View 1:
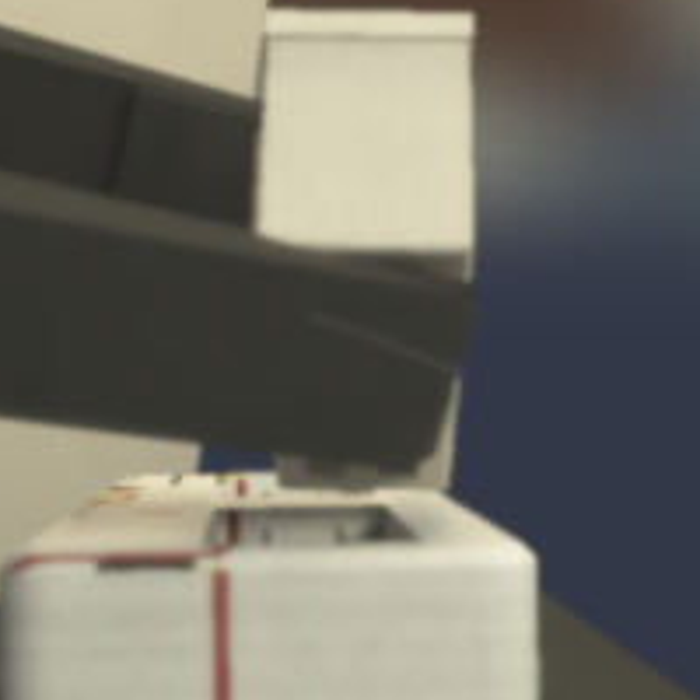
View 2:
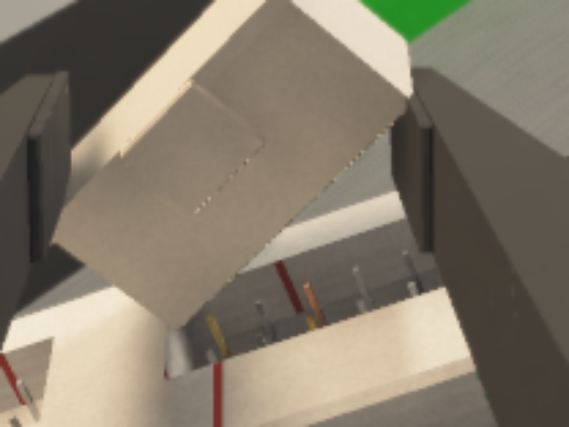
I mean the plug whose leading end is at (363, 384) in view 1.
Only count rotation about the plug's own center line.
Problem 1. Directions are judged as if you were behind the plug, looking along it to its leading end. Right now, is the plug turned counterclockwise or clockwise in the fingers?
Clockwise
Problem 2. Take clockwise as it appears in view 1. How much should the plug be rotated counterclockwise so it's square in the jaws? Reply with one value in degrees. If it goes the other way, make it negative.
-5
